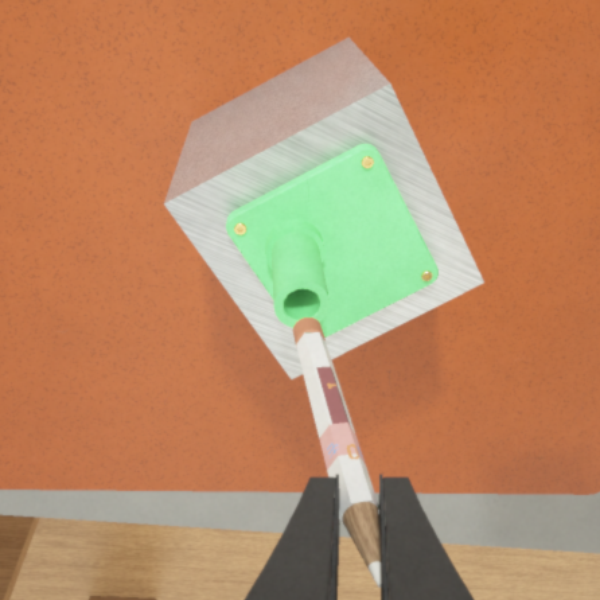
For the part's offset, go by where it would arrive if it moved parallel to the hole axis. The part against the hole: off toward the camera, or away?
away

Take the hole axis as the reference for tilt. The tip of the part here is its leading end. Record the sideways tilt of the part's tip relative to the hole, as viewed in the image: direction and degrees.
Left, 5°
